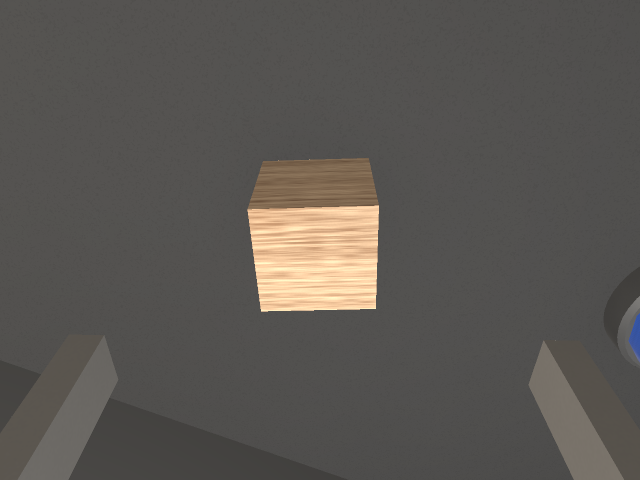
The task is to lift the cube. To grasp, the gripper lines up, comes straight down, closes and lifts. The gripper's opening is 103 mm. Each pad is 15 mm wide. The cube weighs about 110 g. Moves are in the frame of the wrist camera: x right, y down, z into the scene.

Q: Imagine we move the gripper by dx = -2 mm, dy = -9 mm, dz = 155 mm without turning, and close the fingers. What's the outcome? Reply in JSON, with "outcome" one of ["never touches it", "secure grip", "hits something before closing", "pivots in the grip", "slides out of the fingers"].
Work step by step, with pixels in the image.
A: Open fingertips: (228, 273) and (406, 275)
Their height above the table: 19 mm
Way in: clear.
The fingers overlap it by 38 mm from their tips.
Width at the pads: 57 mm
Once gripped, the pads press on it head-on.
Weight: about 110 g
Center of mass: (316, 231), 29 mm horizontally from the middle of where it's gripped
The pads can hold that.
Answer: {"outcome": "secure grip"}

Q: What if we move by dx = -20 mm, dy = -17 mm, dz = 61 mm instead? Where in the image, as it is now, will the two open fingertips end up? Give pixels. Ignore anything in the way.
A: (132, 270) and (407, 273)

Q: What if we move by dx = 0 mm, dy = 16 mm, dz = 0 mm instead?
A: (111, 425) and (535, 431)

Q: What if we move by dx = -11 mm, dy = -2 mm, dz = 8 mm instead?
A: (83, 340) and (479, 345)
